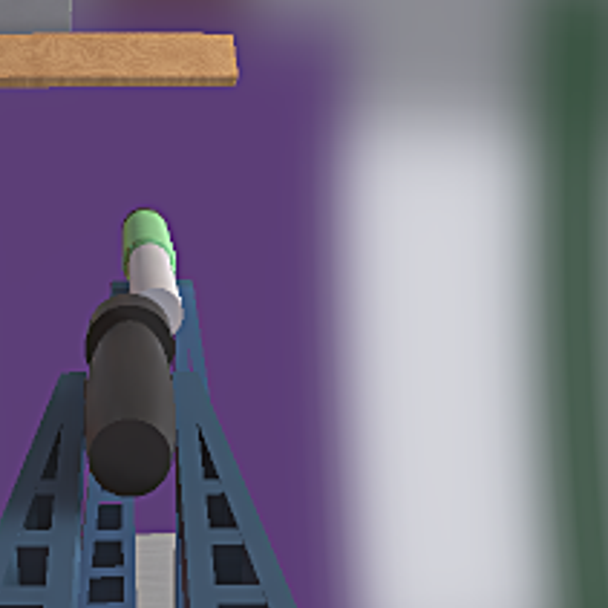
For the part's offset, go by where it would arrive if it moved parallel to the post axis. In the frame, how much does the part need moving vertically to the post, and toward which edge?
1.3 mm, toward the top edge
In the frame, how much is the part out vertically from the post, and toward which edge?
1.3 mm, toward the bottom edge
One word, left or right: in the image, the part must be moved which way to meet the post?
right
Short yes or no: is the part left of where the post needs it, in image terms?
Yes
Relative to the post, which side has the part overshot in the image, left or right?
Left
